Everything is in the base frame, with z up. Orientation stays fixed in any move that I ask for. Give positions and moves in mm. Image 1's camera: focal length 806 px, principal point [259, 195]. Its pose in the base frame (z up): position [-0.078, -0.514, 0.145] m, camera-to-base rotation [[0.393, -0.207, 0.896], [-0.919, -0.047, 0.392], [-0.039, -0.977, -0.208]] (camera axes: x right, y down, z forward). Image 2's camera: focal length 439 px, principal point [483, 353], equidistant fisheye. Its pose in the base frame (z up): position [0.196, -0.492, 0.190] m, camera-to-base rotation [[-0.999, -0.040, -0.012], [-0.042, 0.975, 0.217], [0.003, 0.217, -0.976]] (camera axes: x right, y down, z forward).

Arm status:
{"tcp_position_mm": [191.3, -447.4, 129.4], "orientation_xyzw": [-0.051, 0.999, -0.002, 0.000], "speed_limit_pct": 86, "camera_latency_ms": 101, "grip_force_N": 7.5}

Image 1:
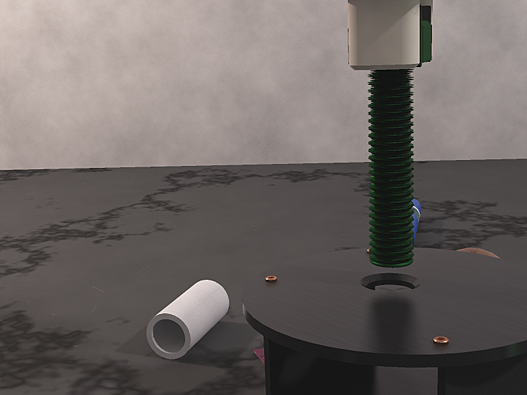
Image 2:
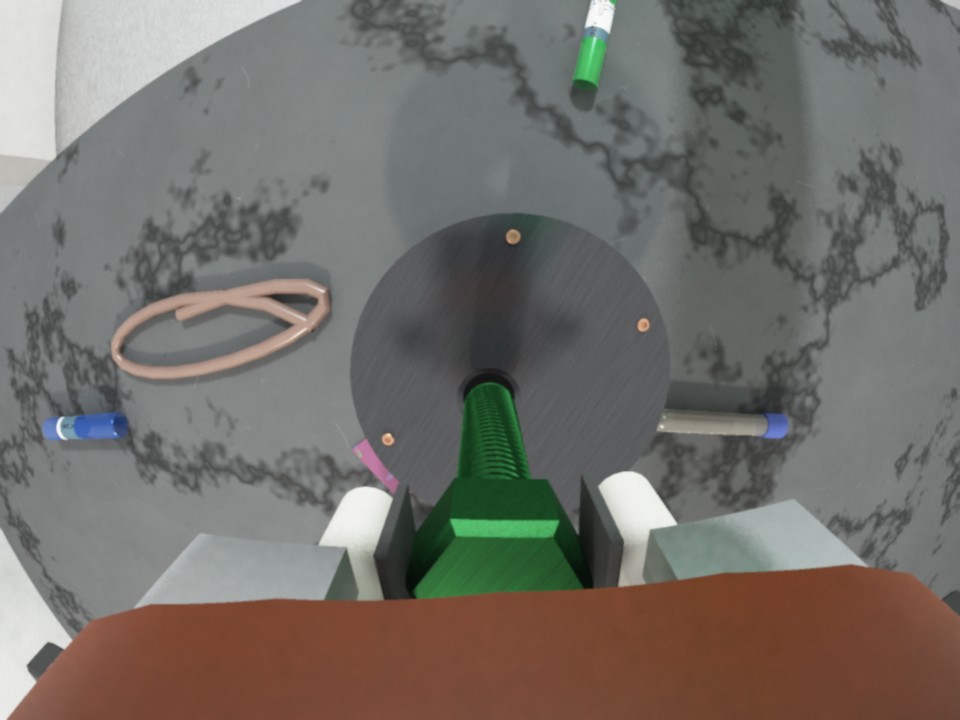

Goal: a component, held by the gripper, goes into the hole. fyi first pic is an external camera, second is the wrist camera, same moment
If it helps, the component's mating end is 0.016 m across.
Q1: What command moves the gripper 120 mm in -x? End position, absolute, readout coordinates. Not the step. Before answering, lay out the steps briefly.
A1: Now at [191.3, -447.4, 129.4]
Move by [-120.0, 0.0, 0.0]
x: 191.3 - 120.0 = 71.3
y: -447.4 + 0.0 = -447.4
z: 129.4 + 0.0 = 129.4
Answer: [71.3, -447.4, 129.4]
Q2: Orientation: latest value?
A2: [-0.051, 0.999, -0.002, 0.000]
